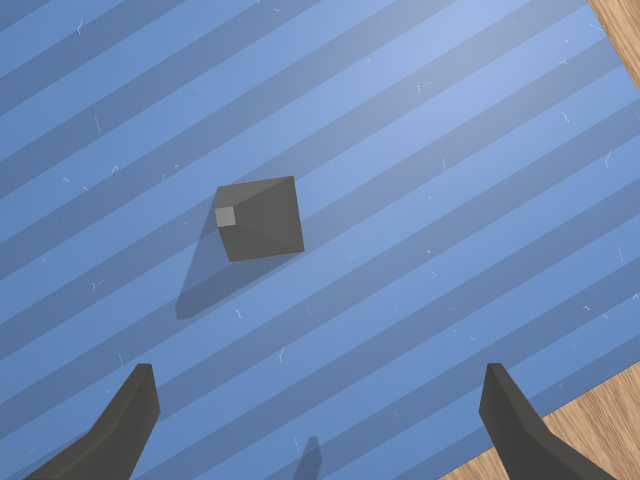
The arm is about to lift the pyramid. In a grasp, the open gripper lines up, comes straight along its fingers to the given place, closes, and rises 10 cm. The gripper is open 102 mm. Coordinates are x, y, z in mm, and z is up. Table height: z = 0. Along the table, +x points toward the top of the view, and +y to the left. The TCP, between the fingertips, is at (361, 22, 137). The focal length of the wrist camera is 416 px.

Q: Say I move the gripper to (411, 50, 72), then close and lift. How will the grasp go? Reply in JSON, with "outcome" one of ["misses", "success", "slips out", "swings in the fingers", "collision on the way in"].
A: {"outcome": "success"}

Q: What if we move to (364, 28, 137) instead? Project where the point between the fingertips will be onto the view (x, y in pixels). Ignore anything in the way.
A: (300, 382)

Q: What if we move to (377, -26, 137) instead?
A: (474, 338)
